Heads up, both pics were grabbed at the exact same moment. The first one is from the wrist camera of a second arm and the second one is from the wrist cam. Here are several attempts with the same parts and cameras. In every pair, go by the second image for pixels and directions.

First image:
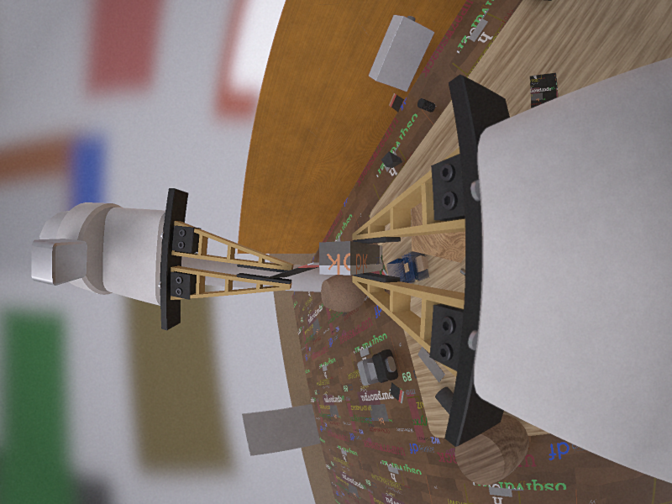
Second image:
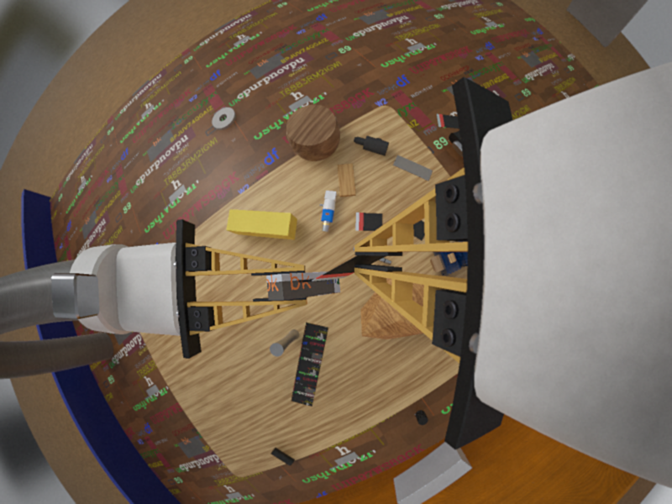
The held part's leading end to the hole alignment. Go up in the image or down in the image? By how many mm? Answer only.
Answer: Up, 0.2 mm
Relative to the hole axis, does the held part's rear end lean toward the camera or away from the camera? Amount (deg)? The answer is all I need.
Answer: Toward, 3 degrees
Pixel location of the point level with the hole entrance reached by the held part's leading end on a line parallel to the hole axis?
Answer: (315, 280)

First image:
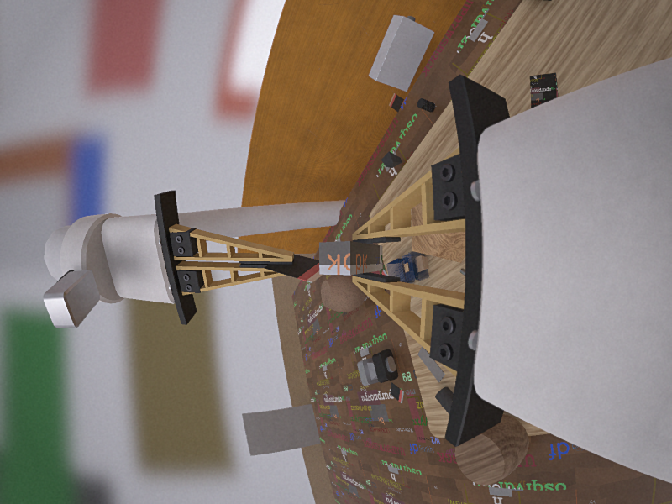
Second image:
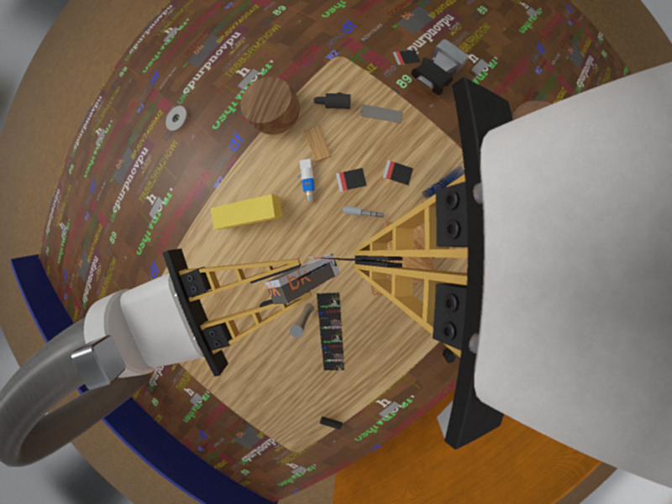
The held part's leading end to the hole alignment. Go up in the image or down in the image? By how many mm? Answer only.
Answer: Down, 5.9 mm
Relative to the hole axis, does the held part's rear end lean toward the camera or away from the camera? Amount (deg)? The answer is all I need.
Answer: Away, 3 degrees
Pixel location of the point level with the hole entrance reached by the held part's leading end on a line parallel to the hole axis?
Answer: (311, 262)

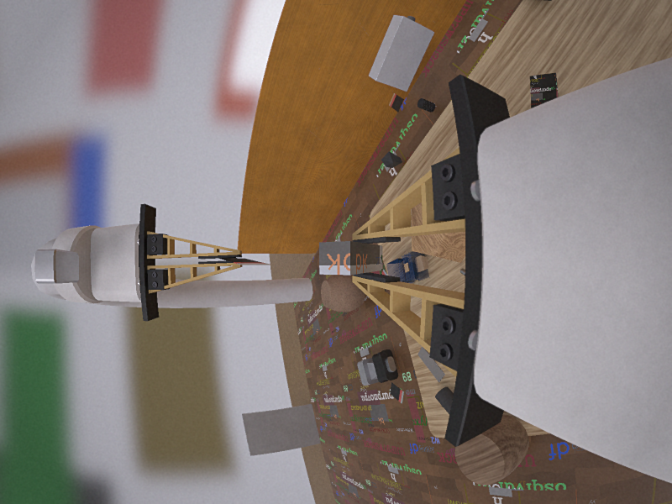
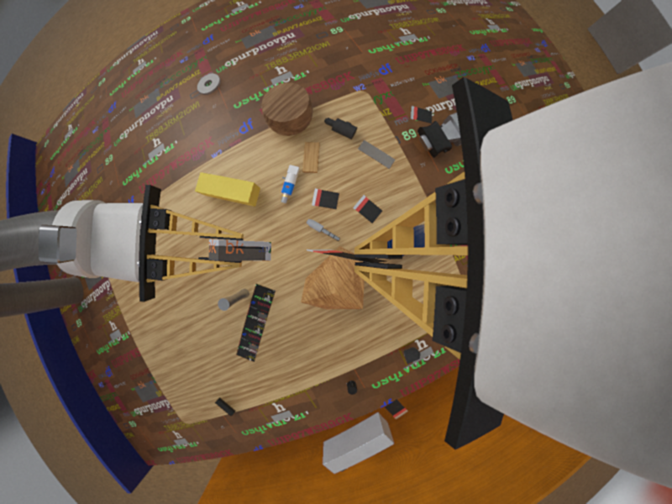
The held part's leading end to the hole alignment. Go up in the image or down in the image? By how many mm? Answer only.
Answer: Down, 1.3 mm
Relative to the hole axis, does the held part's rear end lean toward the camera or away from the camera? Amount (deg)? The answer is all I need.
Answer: Away, 12 degrees
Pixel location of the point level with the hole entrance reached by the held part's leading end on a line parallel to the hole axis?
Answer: (251, 245)

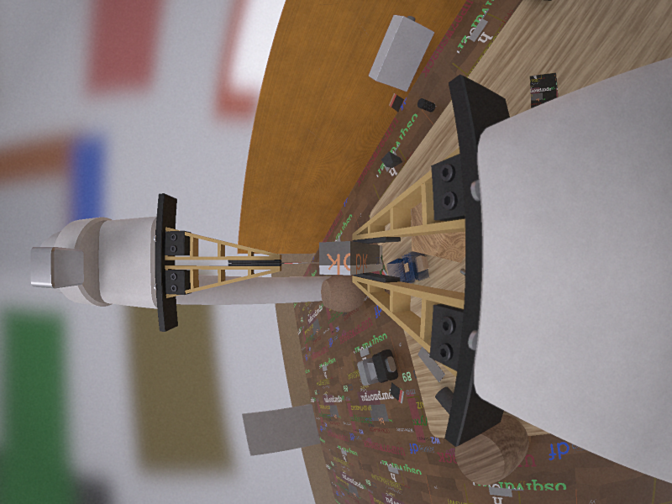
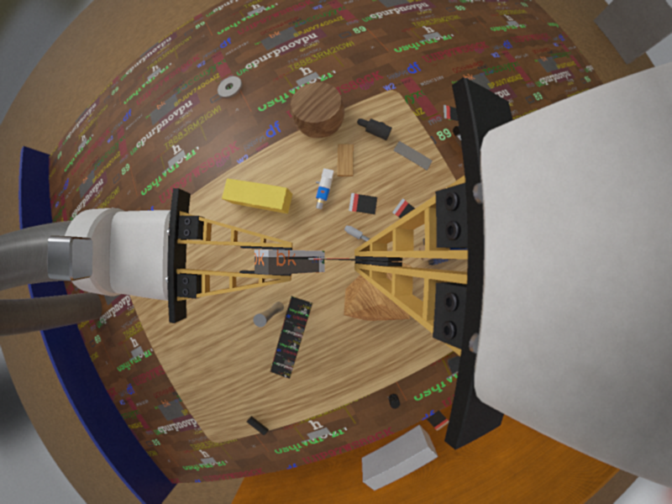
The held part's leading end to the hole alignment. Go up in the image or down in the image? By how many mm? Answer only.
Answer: 0.0 mm
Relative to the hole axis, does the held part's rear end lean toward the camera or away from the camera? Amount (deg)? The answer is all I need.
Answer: 0 degrees
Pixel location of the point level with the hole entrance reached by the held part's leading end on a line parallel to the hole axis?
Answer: (301, 258)
